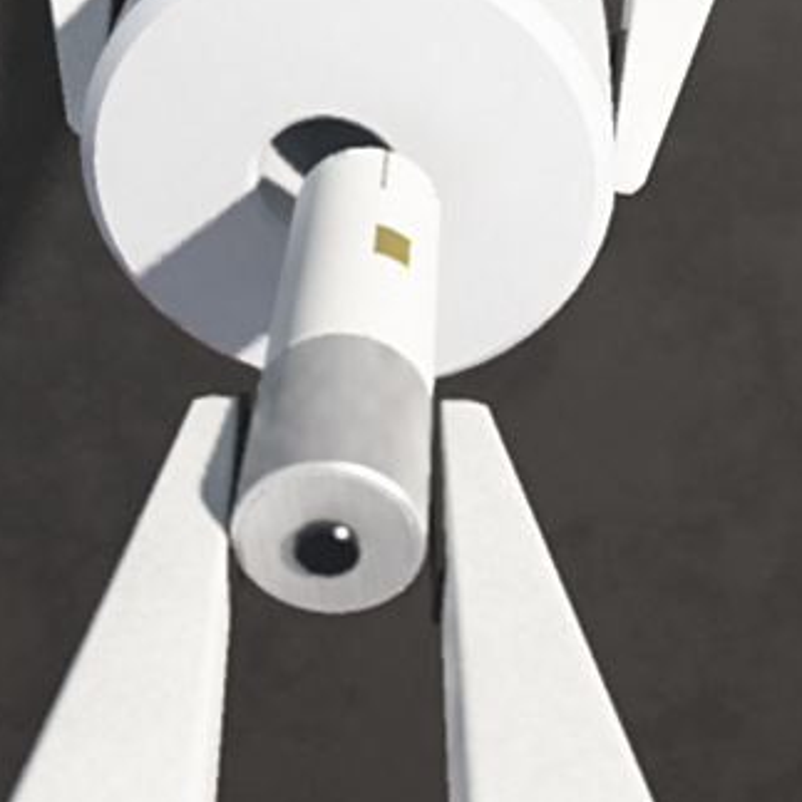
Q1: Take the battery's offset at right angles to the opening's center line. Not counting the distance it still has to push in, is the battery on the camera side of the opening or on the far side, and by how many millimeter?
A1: On the camera side, 1.8 mm.
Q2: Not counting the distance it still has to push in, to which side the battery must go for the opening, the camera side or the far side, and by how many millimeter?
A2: To the far side, 1.8 mm.
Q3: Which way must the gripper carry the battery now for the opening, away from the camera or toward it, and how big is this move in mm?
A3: Away from the camera, 1.8 mm.
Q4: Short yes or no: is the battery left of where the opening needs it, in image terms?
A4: No
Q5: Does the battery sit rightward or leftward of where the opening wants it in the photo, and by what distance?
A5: Rightward, 4.6 mm
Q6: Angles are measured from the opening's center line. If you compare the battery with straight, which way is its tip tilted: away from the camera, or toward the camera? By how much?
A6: Away from the camera, 4 degrees
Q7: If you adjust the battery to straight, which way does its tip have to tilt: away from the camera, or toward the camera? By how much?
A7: Toward the camera, 4 degrees
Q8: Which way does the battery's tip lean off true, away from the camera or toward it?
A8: Away
